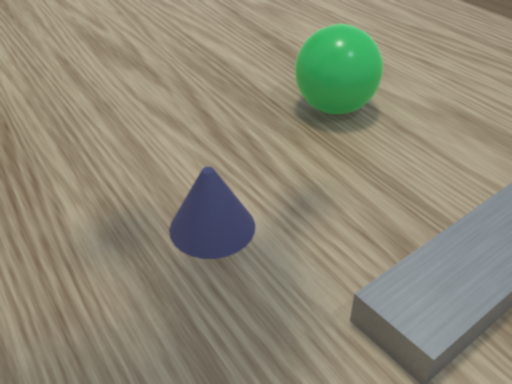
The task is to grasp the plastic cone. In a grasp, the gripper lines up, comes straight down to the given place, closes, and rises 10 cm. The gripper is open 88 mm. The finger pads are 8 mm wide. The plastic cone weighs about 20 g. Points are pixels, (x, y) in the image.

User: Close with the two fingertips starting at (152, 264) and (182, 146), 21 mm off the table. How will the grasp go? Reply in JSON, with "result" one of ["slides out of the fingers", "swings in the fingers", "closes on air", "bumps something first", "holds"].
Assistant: {"result": "closes on air"}
